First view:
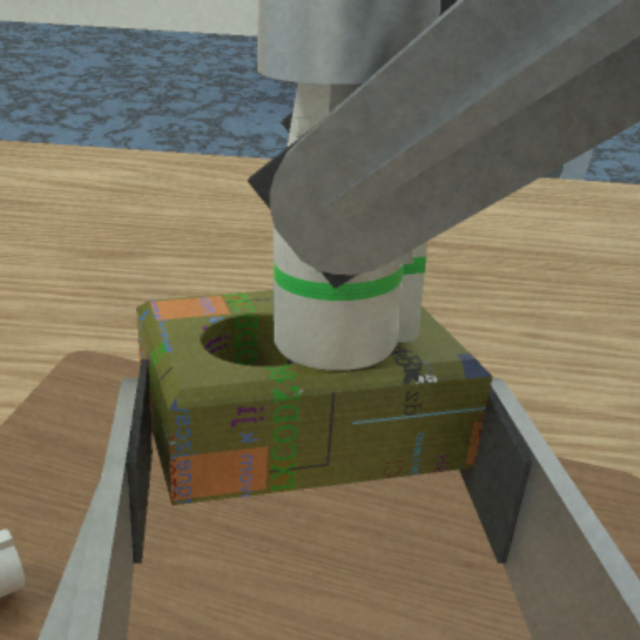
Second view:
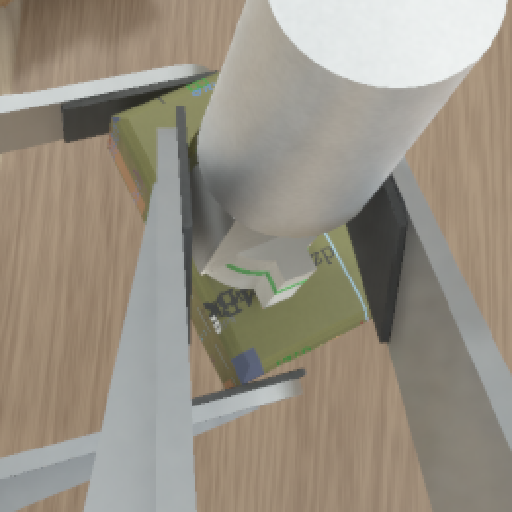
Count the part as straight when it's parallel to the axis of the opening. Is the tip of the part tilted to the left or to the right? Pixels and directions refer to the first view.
The tip is tilted to the right.
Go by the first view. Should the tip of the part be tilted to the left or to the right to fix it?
The tip should be tilted to the left.
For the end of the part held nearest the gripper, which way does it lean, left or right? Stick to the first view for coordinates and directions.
left
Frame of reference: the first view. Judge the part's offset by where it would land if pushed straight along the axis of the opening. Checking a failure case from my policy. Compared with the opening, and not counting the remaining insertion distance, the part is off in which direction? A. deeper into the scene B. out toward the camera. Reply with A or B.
B
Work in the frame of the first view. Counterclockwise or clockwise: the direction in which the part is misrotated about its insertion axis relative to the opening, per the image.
clockwise
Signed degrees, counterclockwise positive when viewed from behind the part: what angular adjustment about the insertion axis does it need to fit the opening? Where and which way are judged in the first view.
+3
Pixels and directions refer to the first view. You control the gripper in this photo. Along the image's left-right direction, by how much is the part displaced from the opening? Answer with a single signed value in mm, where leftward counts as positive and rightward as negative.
-12 mm
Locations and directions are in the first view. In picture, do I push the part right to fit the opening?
No
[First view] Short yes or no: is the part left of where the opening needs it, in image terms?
No
